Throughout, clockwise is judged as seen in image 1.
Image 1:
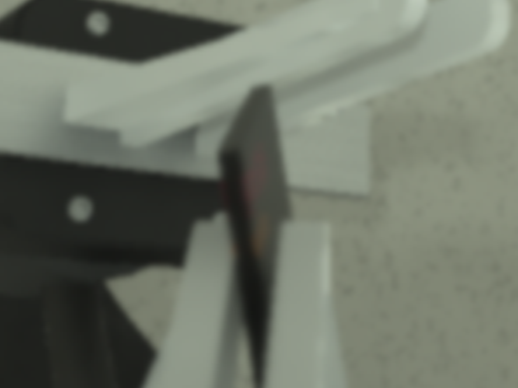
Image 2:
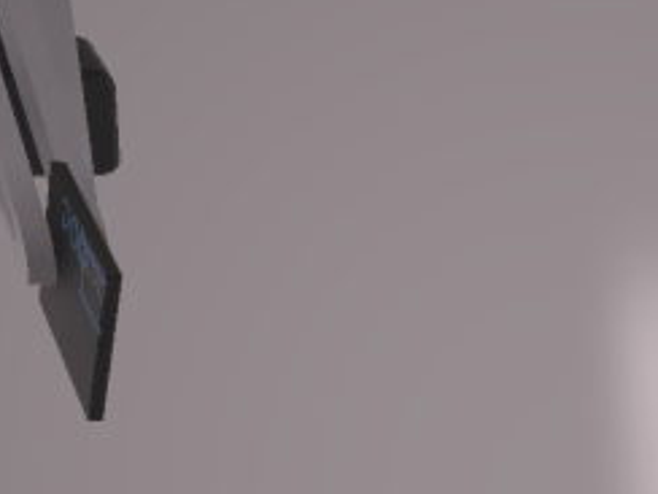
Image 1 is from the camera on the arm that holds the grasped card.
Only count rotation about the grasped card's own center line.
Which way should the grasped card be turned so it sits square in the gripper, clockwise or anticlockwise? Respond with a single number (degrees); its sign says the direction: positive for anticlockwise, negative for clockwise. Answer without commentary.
-9
